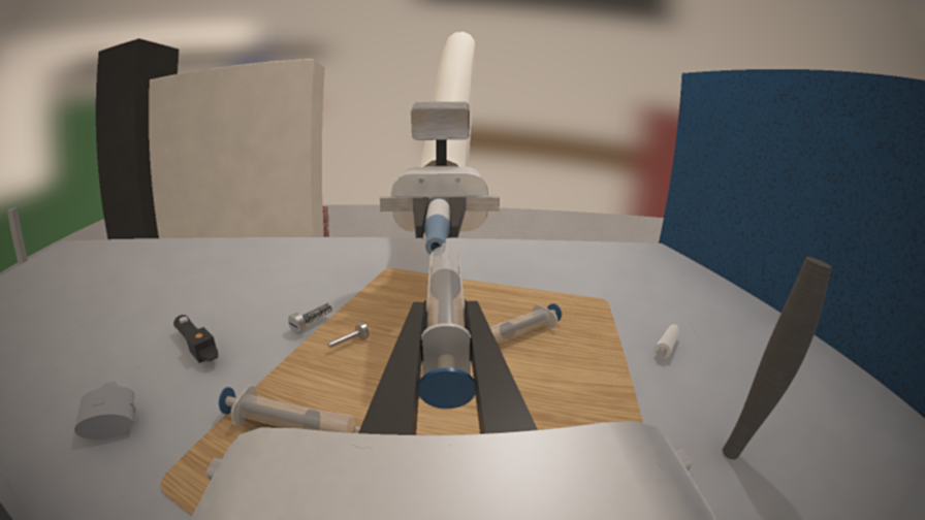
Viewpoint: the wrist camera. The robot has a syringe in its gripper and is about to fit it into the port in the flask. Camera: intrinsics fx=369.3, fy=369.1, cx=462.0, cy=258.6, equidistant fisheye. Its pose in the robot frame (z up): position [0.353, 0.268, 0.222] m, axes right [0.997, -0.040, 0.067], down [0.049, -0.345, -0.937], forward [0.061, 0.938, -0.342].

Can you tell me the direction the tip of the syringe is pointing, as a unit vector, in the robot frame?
[-0.02, 0.99, 0.14]

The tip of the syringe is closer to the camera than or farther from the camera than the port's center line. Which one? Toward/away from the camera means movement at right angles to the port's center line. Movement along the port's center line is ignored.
closer

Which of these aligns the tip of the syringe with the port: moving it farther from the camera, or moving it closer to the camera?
farther

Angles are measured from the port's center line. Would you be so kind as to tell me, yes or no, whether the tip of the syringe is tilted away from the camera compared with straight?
No

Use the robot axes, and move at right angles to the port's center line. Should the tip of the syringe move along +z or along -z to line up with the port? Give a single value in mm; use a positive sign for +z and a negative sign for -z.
-5

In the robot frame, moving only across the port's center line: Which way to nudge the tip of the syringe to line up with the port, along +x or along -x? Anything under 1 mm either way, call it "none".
-x

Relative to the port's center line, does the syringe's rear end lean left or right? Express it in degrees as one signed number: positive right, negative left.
1

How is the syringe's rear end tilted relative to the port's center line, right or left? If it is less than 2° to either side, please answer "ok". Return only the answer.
ok
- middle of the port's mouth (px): (435, 246)
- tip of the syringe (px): (444, 245)
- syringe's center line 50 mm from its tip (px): (445, 292)
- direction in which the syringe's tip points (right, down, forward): [-0.05, -0.47, 0.88]
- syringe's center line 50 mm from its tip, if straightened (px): (444, 279)
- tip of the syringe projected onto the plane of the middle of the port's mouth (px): (444, 239)
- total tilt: 8°
